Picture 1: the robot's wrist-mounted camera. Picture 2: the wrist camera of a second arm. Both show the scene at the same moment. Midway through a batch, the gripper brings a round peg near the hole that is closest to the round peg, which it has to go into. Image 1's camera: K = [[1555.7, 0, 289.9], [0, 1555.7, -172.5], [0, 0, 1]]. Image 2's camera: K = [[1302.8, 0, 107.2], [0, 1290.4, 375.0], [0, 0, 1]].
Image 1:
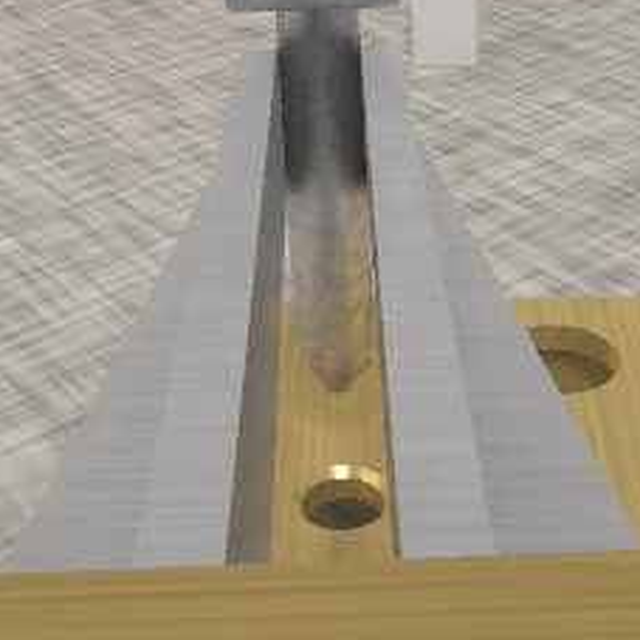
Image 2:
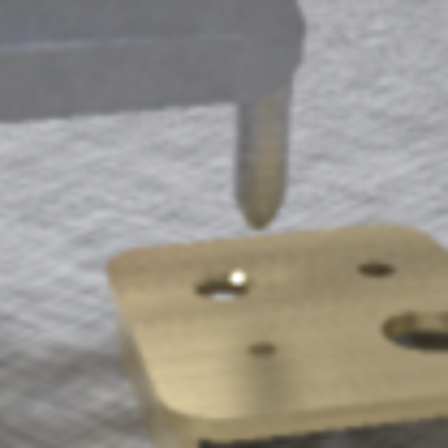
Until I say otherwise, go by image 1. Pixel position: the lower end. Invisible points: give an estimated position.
[337, 385]
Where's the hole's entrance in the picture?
[342, 496]
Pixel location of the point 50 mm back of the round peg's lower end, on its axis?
[317, 20]
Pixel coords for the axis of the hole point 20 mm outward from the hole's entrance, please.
[335, 357]
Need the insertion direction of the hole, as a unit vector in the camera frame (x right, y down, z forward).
[0.05, 0.97, 0.22]
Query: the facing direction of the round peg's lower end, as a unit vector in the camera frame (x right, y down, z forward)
[0.06, 0.98, 0.18]
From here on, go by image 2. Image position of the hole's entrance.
[223, 285]
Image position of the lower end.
[258, 226]
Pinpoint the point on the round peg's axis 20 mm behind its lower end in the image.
[262, 125]
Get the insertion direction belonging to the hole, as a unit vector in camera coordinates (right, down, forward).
[0.05, 0.90, 0.44]
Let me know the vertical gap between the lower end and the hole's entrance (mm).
11 mm
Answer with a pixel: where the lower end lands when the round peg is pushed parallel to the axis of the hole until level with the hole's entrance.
[258, 281]
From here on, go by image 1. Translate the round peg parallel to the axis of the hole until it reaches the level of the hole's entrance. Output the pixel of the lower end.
[341, 462]
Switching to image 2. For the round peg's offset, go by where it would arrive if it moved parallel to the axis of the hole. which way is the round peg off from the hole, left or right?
right
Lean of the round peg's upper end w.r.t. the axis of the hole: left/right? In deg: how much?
Right, 2°
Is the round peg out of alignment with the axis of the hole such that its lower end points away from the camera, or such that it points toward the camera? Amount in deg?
Toward, 1°
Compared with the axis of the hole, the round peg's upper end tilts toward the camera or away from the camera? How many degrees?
Away, 1°
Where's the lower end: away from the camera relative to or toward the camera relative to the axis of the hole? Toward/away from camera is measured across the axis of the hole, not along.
Away
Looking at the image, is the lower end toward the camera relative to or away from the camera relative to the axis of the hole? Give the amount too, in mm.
Away, 2 mm
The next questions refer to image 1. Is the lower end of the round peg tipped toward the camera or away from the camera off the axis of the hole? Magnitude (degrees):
Toward, 2°
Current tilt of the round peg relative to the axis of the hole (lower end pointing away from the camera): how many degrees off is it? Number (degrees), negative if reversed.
-2
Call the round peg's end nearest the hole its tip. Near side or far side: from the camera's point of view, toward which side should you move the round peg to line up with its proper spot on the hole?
Near side
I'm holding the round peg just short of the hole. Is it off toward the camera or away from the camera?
It's off away from the camera.
